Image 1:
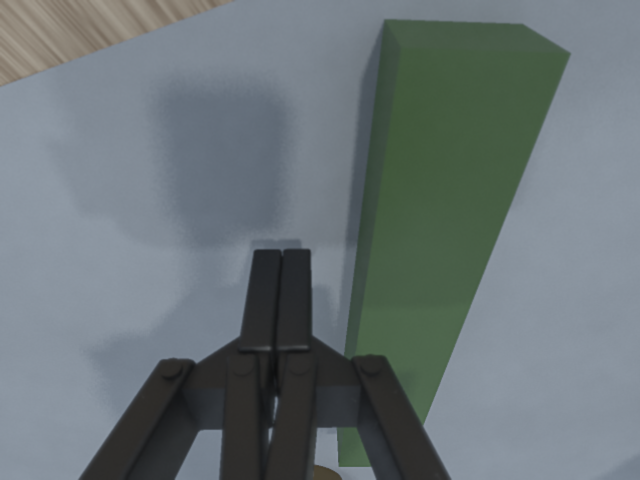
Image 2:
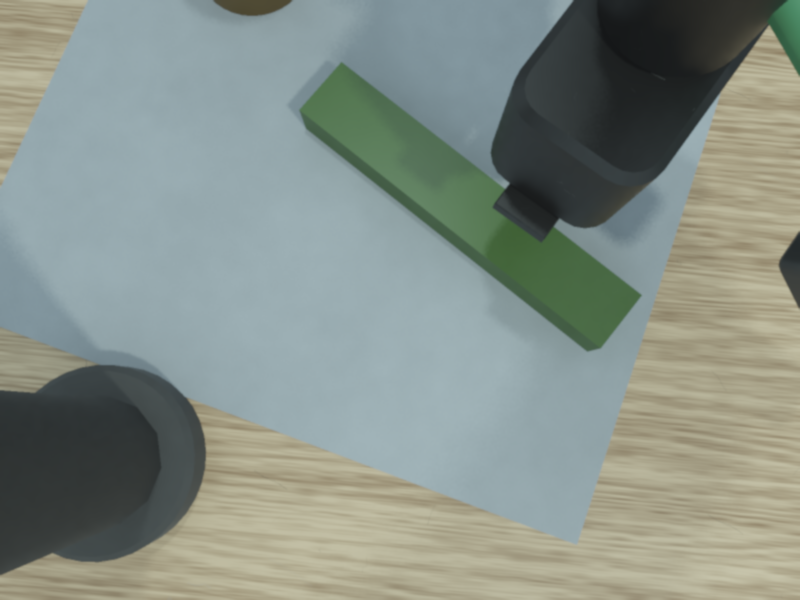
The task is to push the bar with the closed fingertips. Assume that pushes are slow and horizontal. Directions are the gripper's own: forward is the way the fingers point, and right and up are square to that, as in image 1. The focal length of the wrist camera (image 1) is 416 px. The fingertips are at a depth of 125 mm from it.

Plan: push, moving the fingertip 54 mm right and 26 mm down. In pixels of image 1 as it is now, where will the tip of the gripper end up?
(446, 325)

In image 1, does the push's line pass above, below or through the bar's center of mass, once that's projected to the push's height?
Above it

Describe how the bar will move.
It slides, and turns clockwise by about 15° (seen from above).

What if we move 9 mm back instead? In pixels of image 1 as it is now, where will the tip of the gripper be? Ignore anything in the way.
(282, 296)

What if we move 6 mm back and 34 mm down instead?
(289, 357)
